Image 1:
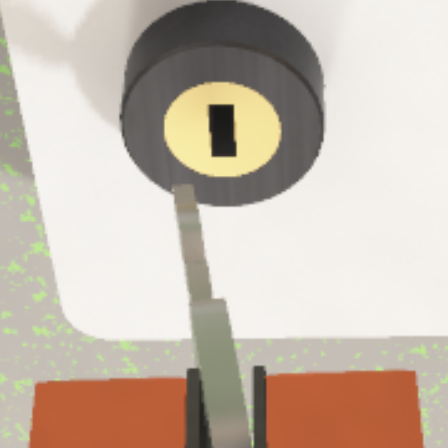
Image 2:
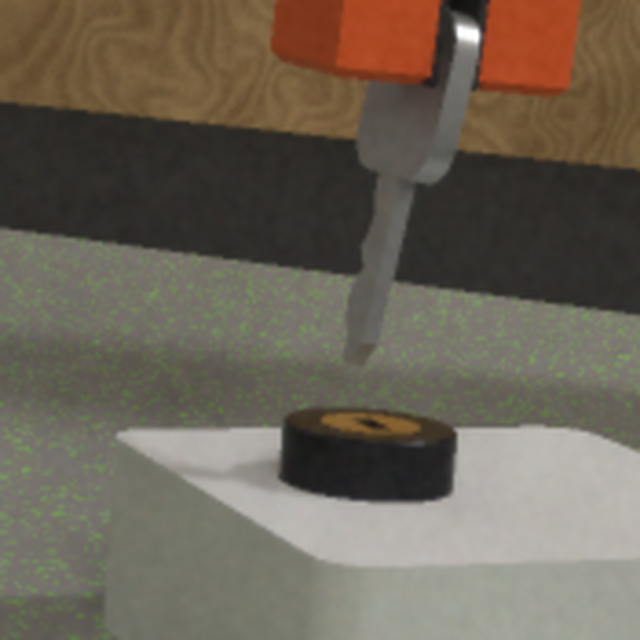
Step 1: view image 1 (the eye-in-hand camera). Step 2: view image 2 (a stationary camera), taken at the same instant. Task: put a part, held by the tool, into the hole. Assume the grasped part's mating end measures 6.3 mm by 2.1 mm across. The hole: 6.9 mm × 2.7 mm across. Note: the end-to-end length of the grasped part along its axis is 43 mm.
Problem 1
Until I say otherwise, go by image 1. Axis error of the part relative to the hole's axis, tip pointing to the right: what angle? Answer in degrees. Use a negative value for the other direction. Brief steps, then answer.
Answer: Tip at [182, 191]
30 mm back along its center line: [220, 409]
If it were straight, that would be at [166, 412]
The difference has a component of 53.4 px to the right
At about 11.19 px/mm, that's 53.4 / 11.19 = 4.8 mm
Its back end leans asin(4.8 / 30) = 9° that way, so its tip points to the left
So: -9

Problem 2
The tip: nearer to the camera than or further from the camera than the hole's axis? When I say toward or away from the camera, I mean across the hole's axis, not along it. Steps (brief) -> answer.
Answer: Image 1: tip at [182, 191], hole at [222, 130]
Image 2: tip at [352, 363], hole at [370, 424]
Let g be the gap along the axis, d the offset away from image 1's camera, and s the offset to the right in image 1
s ≈ -3.7 mm
In image 1 it looks 6.4 mm out along the axis: 0.62 g + 0.79 d + 0.02 s = 6.4
In image 2 it looks 7.1 mm out along the axis: 0.98 g - 0.17 d + 0.06 s = 7.1
Solving: g = 7.8 mm, d = 2.1 mm
So: further
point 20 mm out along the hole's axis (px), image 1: [215, 261]
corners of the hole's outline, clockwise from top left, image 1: [207, 104], [233, 103], [236, 156], [211, 156]
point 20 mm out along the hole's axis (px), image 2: [384, 262]
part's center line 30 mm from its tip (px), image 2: [410, 119]
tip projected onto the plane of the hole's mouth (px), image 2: [347, 426]
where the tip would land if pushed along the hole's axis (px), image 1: [186, 143]

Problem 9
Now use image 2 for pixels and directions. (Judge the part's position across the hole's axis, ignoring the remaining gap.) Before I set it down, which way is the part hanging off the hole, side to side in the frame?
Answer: Left

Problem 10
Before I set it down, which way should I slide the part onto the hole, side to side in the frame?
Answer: Right

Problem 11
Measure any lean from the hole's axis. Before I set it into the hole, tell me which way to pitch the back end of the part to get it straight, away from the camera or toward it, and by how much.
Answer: Toward the camera by 4°
